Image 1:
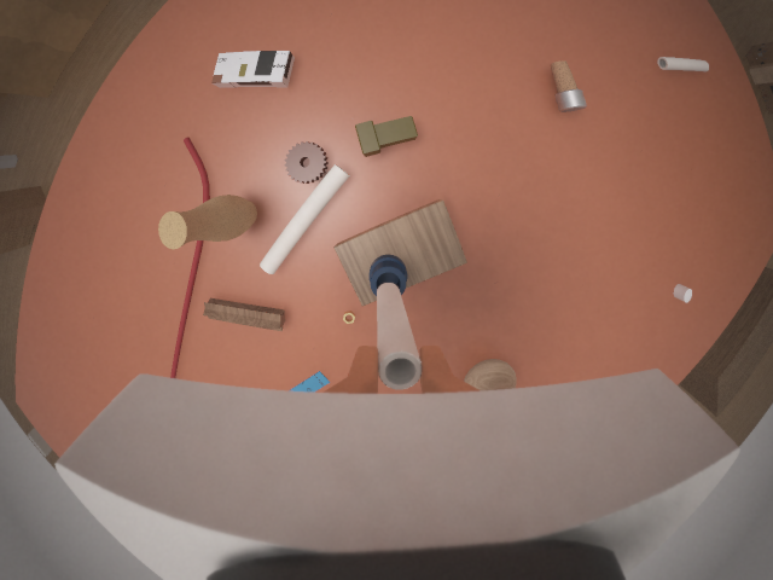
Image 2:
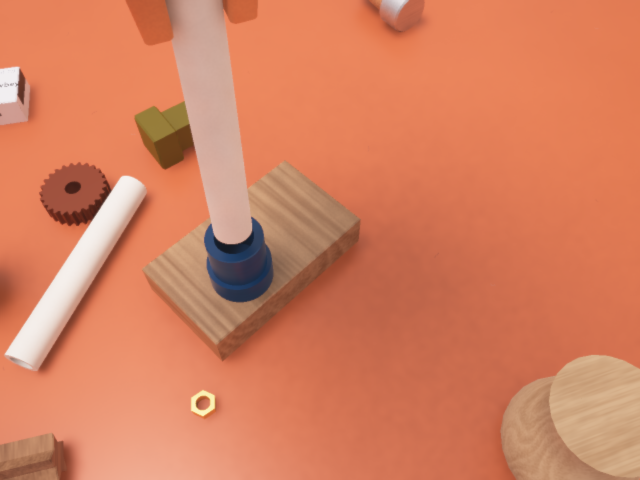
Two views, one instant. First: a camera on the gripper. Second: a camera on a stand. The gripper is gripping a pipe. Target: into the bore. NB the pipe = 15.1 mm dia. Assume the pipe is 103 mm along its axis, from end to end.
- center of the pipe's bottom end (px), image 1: (388, 293)
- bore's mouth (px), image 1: (388, 284)
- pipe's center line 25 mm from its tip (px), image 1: (390, 305)
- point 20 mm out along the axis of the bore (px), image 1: (388, 293)
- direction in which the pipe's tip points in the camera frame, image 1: [-0.03, -0.24, 0.97]
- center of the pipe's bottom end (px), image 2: (232, 228)
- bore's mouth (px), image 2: (233, 236)
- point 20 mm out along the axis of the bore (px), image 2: (227, 208)
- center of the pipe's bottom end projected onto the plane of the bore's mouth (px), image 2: (236, 243)
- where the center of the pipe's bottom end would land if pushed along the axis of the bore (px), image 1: (388, 288)

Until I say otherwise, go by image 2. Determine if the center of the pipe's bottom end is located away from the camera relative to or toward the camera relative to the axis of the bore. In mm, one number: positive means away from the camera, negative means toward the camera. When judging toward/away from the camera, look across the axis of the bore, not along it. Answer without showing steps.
-3.3

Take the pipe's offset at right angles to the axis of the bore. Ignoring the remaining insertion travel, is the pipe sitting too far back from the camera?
No.

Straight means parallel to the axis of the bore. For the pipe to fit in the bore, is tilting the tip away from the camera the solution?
Yes
